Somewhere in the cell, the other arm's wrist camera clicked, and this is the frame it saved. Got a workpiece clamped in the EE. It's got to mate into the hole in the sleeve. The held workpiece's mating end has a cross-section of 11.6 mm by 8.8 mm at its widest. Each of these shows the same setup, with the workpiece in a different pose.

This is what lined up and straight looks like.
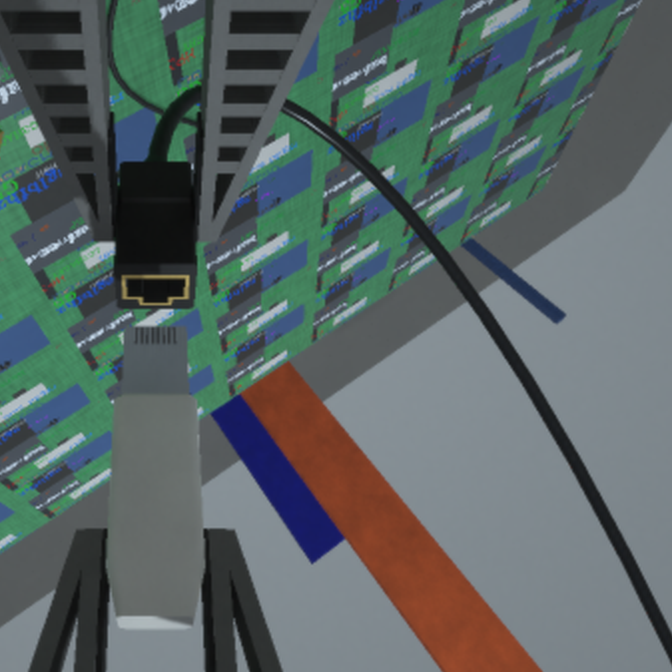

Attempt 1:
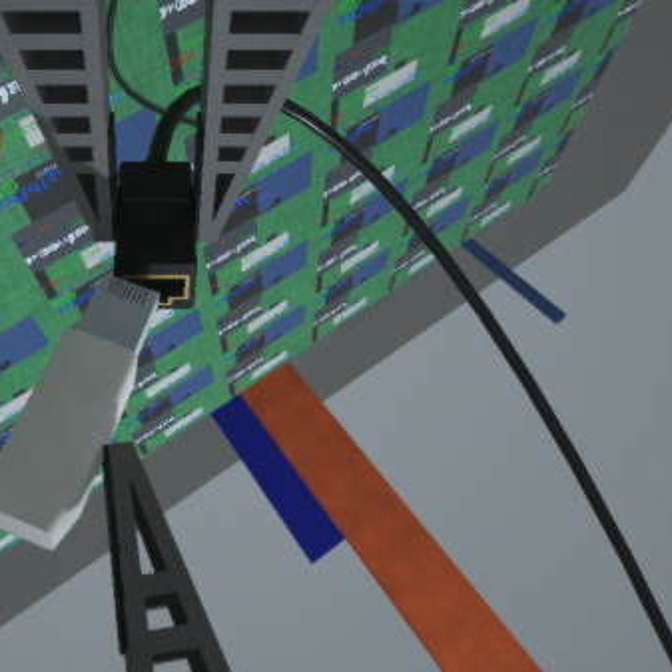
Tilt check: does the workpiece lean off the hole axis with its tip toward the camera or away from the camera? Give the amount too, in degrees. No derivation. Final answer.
Away, 1°
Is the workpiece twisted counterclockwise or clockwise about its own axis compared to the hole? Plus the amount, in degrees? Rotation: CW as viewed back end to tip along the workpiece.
Clockwise, 5°
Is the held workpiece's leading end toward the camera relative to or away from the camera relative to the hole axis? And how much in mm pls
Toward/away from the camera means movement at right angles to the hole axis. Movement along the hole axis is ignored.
Toward, 1.4 mm
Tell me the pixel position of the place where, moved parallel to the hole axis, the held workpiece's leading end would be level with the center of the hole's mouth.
(131, 283)
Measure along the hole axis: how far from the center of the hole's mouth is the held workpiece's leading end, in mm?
2.1 mm

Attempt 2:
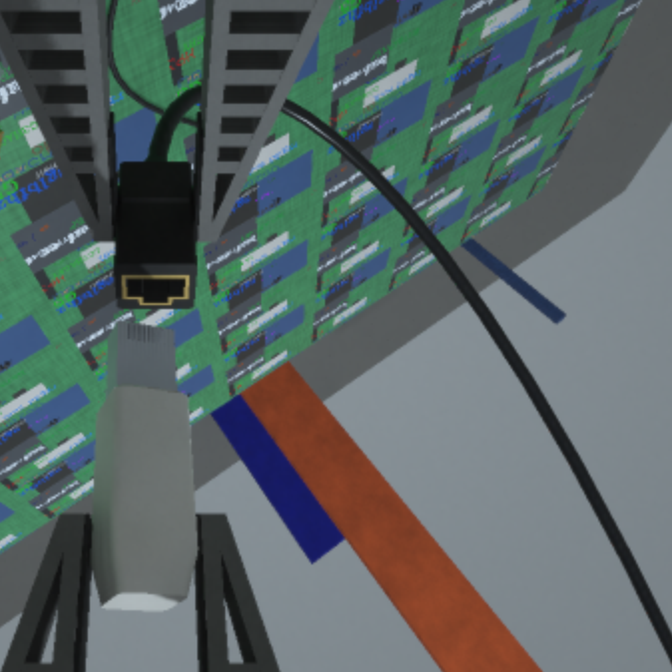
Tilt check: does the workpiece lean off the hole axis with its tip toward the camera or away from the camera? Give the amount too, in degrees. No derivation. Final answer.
Away, 1°
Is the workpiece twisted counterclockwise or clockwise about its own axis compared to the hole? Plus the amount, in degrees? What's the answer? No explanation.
Clockwise, 20°
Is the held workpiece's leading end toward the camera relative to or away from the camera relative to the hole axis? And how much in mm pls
Away, 4.3 mm
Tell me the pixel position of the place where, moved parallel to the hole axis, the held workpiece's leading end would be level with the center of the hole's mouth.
(141, 299)
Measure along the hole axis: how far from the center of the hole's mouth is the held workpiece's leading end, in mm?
7.9 mm

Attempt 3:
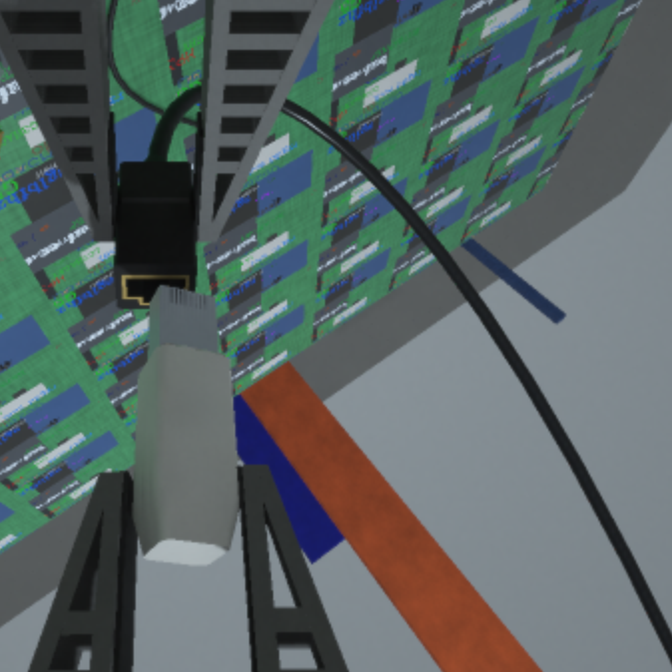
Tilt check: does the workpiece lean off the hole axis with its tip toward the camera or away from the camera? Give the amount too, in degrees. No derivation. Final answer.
Away, 2°
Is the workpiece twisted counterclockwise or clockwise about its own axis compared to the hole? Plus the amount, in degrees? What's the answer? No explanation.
Clockwise, 19°
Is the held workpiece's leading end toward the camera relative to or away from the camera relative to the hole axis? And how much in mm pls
Away, 0.8 mm
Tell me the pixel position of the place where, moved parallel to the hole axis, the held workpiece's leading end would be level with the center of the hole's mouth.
(181, 289)
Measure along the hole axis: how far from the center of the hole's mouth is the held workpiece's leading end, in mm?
2.4 mm

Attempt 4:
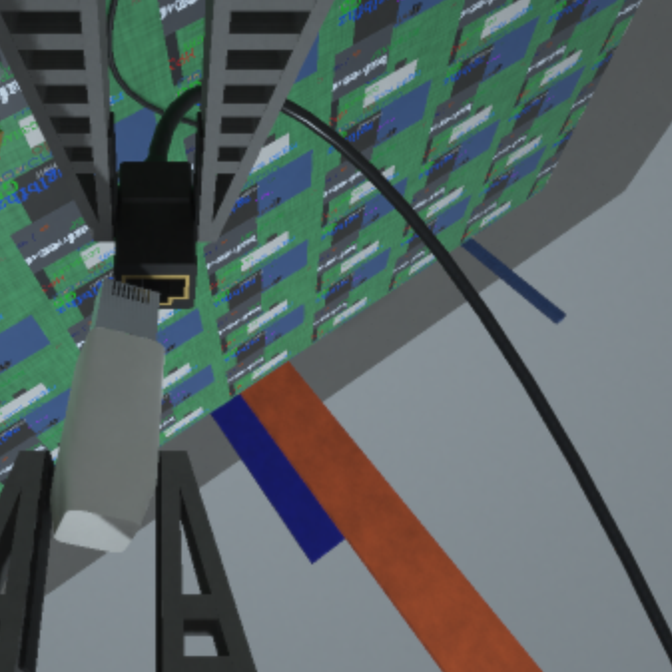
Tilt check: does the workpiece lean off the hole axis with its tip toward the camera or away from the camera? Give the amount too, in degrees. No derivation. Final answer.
Away, 9°
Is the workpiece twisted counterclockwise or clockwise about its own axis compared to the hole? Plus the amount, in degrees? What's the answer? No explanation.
Clockwise, 18°
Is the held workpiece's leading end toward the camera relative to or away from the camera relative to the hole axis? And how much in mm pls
Away, 0.4 mm
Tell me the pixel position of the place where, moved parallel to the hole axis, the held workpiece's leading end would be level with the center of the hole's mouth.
(127, 288)
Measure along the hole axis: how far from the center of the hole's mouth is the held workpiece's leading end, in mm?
1.8 mm

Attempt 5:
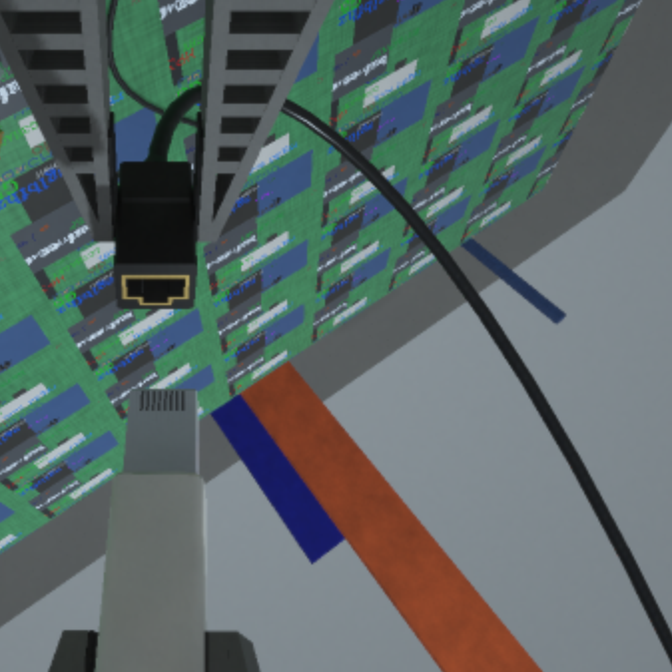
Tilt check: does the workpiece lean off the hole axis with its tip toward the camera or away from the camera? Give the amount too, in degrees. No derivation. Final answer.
0°
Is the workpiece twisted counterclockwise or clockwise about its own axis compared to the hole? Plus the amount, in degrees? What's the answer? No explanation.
Counterclockwise, 6°
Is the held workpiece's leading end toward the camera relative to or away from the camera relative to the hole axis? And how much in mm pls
Toward, 0.3 mm
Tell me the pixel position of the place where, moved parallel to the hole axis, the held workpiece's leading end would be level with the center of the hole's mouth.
(163, 286)
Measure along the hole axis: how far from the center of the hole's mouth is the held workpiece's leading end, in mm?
23.5 mm

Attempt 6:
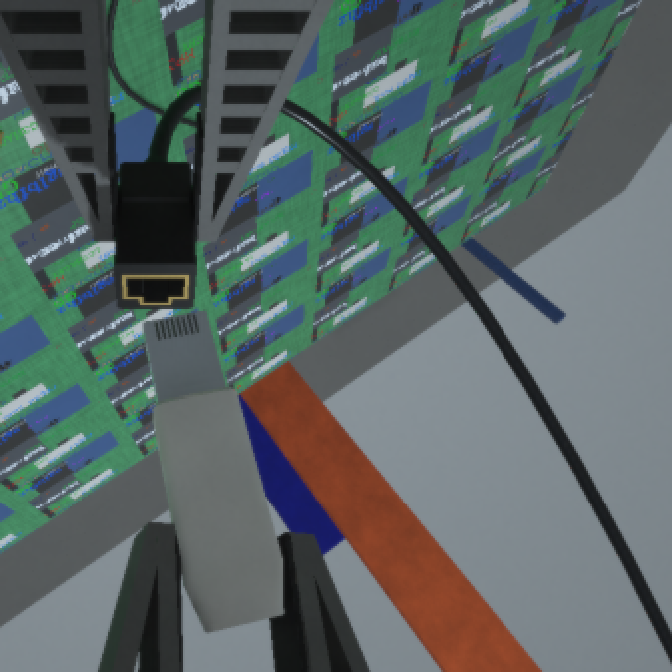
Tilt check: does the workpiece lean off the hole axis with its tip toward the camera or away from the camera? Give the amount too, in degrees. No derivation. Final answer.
Toward, 8°
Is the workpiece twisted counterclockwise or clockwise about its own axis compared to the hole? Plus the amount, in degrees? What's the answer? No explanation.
Counterclockwise, 2°
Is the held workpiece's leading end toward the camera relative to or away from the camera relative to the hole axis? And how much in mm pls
Toward, 6.3 mm
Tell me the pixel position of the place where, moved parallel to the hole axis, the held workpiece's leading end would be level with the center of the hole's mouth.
(172, 268)
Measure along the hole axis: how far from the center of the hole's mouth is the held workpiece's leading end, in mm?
12.2 mm

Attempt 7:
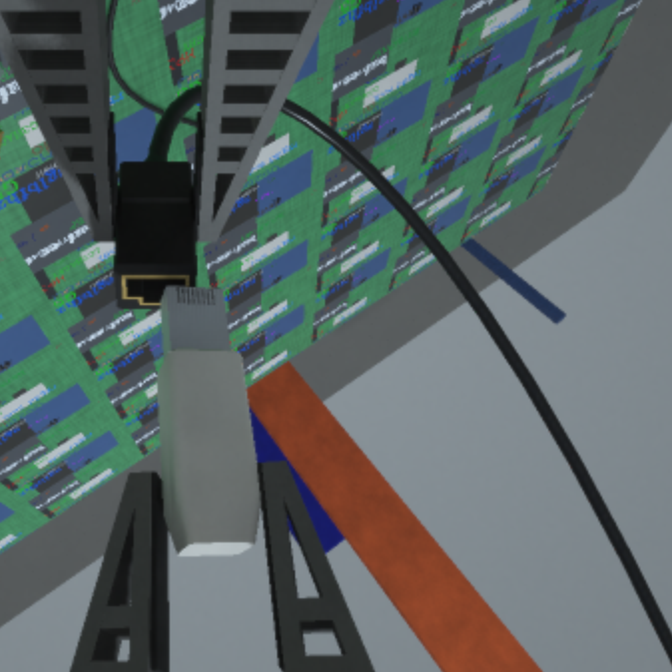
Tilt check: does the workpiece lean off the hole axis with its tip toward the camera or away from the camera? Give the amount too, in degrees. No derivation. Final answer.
Toward, 4°
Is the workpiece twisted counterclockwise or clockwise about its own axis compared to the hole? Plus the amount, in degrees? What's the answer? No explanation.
Clockwise, 10°
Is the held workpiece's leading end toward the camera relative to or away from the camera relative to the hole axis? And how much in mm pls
Away, 1.9 mm
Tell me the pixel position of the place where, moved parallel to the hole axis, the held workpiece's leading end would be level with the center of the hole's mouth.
(190, 292)
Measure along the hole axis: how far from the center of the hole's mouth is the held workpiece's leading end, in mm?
0.6 mm
